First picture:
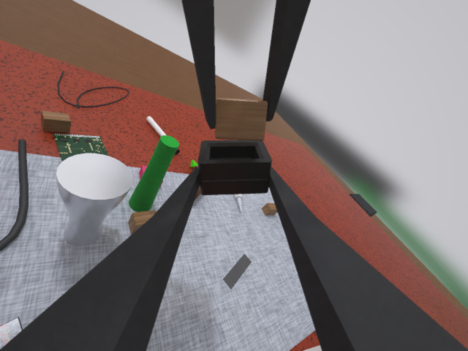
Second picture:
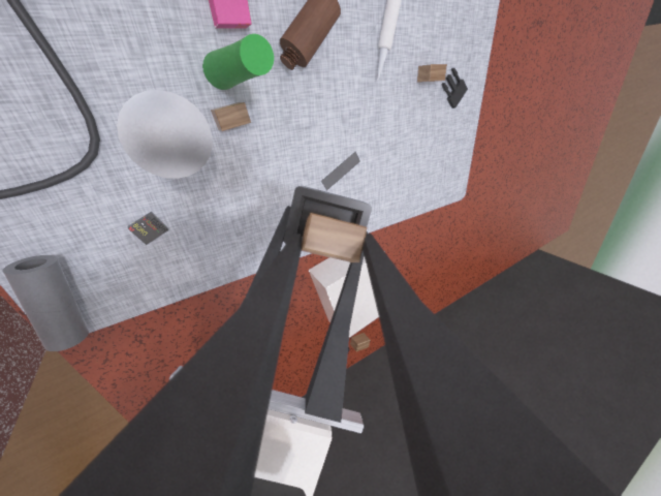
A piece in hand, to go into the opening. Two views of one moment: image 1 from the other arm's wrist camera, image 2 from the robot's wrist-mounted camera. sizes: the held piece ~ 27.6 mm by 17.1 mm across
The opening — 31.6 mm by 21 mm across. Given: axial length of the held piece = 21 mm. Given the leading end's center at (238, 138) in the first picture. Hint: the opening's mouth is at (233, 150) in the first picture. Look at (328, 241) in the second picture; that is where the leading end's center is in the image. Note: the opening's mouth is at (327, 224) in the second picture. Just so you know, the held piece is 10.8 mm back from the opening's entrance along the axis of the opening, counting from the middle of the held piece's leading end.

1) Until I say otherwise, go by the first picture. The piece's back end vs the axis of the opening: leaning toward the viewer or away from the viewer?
Away
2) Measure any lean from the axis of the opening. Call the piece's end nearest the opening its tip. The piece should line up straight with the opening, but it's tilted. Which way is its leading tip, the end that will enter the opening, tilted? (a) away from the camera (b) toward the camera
b
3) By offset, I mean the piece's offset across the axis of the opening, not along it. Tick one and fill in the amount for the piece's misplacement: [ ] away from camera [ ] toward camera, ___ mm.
Toward camera, 7 mm
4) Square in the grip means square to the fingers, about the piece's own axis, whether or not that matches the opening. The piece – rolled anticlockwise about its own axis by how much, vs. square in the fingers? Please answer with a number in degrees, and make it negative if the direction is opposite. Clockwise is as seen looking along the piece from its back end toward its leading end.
-13
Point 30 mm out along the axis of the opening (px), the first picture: (234, 102)
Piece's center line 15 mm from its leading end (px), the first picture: (239, 112)
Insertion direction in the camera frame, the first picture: [-0.01, 0.84, 0.54]
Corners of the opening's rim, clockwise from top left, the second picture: (304, 199), (359, 213), (349, 248), (296, 235)
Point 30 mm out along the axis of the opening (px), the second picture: (328, 234)
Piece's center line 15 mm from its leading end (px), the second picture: (333, 238)
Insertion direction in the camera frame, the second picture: [-0.03, -0.24, 0.97]
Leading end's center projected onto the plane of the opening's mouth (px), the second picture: (328, 237)
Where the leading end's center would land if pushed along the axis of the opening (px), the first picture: (237, 154)
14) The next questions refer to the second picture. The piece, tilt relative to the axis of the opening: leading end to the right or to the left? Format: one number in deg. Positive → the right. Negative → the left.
-8
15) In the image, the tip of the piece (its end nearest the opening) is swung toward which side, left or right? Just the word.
left
